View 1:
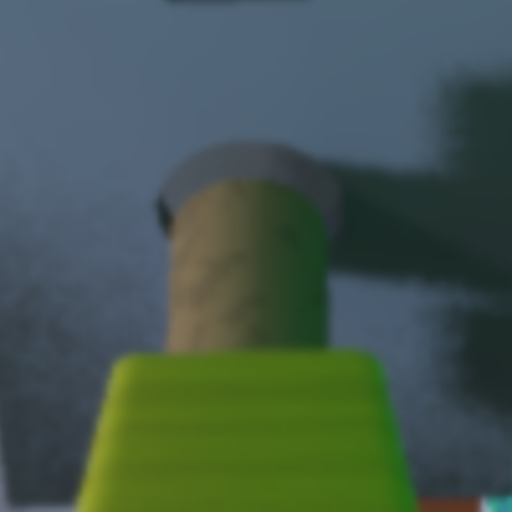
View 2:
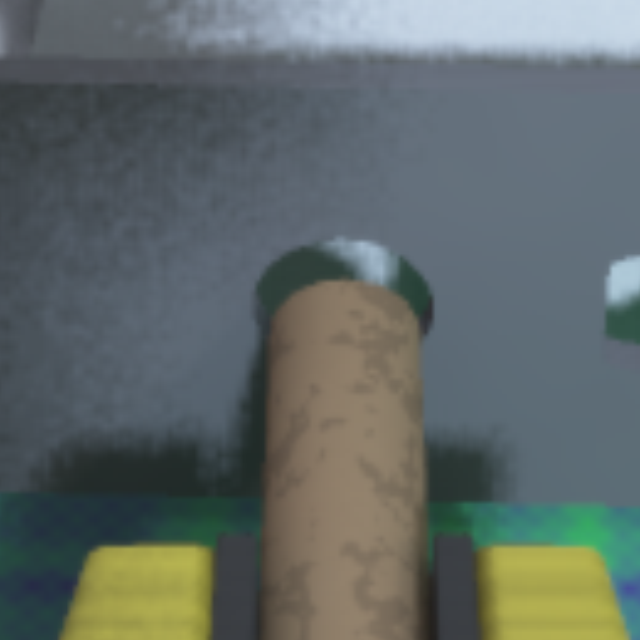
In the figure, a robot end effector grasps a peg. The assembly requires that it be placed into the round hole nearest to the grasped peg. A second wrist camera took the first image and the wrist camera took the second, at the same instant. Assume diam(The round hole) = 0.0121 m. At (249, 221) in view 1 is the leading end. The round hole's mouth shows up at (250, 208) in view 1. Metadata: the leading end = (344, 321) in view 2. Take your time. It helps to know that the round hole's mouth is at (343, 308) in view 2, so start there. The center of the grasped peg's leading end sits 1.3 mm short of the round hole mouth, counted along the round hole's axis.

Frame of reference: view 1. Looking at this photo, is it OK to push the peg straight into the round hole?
Yes. It's lined up and straight, so push it straight in.
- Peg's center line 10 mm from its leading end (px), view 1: (248, 335)
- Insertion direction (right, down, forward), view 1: [0.00, -0.59, 0.81]
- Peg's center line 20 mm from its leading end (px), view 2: (344, 554)
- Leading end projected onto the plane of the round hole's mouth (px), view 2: (345, 307)
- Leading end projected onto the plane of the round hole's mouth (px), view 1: (249, 207)
